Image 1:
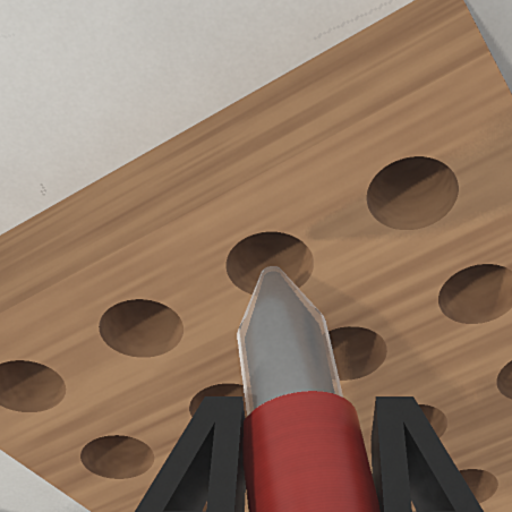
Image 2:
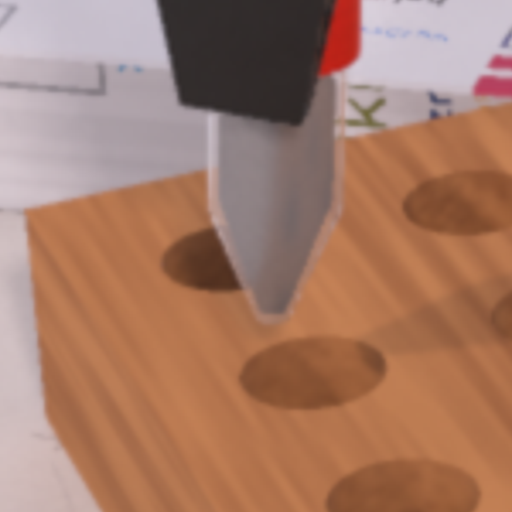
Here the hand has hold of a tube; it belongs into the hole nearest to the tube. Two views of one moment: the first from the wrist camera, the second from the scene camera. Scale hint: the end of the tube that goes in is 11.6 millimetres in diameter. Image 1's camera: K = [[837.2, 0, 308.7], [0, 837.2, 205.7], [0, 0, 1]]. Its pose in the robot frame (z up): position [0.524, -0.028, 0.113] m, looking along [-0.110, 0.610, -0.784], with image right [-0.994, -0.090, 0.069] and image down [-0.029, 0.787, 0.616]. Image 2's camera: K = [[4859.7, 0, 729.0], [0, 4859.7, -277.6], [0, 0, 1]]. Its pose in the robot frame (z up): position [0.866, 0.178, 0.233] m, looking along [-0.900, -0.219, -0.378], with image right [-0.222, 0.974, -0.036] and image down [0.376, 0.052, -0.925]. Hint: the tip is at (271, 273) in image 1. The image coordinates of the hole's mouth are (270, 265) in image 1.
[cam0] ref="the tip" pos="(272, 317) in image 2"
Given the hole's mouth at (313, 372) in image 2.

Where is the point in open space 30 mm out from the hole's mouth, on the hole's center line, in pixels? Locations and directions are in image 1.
(278, 436)

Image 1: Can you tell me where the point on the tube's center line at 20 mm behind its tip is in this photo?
(293, 392)

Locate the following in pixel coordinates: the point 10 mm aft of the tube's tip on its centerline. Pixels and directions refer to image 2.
(275, 210)

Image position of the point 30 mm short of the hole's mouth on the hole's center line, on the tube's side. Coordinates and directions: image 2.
(289, 62)

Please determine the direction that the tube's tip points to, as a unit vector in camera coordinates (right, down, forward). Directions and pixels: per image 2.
[-0.05, 0.95, 0.30]

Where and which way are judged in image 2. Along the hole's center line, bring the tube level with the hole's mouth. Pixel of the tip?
(276, 370)

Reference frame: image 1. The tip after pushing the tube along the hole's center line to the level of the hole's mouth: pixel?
(270, 248)

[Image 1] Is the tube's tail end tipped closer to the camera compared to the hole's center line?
no

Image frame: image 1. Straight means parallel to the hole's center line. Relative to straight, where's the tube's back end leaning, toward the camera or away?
It's leaning away from the camera.

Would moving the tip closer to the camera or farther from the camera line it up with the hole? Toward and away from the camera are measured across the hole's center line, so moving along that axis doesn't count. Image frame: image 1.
farther
